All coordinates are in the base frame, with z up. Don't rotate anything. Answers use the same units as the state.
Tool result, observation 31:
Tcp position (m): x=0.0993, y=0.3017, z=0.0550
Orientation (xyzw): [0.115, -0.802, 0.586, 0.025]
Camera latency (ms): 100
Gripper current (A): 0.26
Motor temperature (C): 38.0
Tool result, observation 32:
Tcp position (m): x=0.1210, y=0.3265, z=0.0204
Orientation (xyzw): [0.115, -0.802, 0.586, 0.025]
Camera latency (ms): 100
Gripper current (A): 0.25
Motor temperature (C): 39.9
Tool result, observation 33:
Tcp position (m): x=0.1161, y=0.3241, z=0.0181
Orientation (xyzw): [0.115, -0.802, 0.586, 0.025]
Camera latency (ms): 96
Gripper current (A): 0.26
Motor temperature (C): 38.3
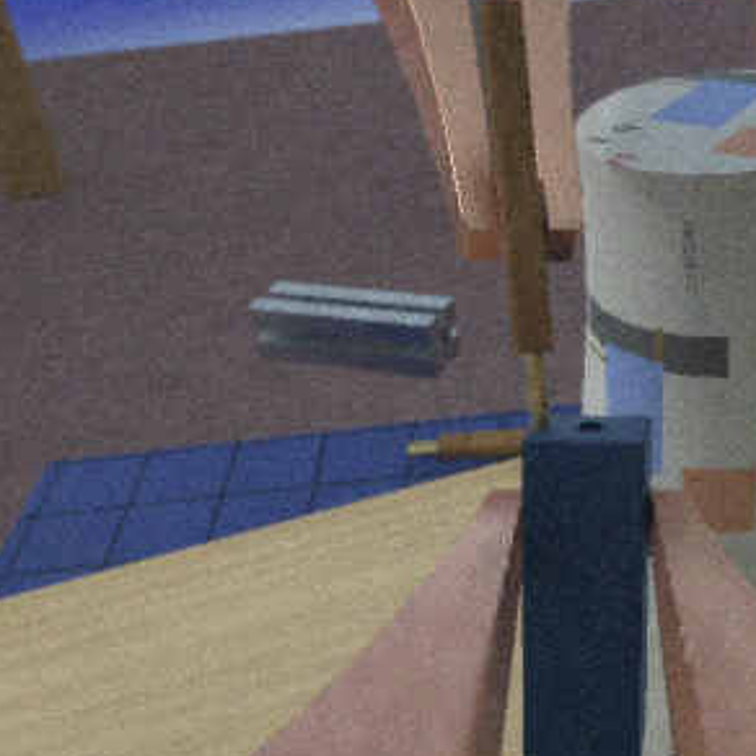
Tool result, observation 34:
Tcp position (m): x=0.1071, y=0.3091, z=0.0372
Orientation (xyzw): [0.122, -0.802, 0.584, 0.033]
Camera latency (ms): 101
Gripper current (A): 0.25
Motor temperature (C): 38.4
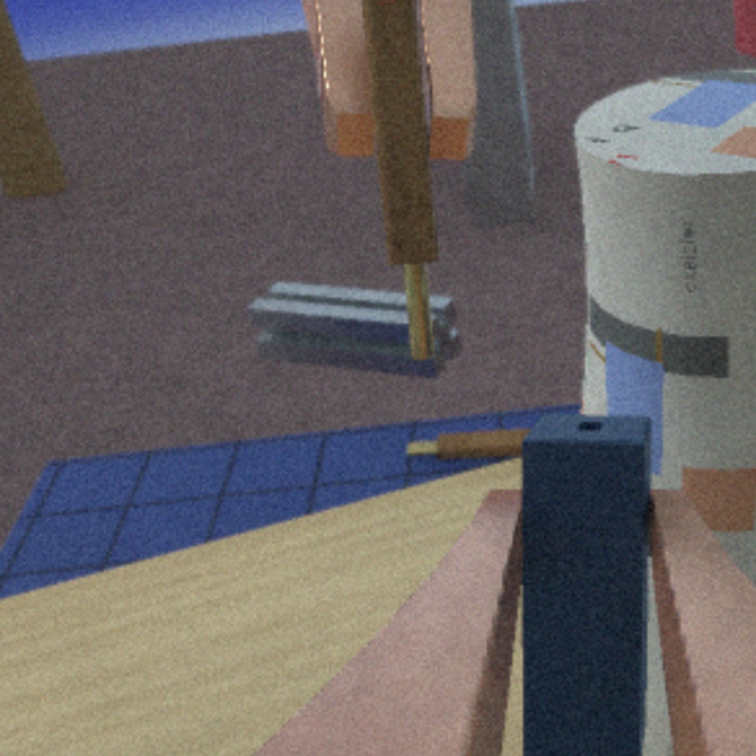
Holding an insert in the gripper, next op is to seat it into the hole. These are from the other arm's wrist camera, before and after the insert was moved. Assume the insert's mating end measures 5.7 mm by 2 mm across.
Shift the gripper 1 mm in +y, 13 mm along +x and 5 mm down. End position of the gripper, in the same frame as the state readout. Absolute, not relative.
x=0.1201, y=0.3101, z=0.0322

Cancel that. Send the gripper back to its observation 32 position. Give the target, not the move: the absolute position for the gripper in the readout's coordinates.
x=0.1210, y=0.3265, z=0.0204

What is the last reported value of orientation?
[0.122, -0.802, 0.584, 0.033]
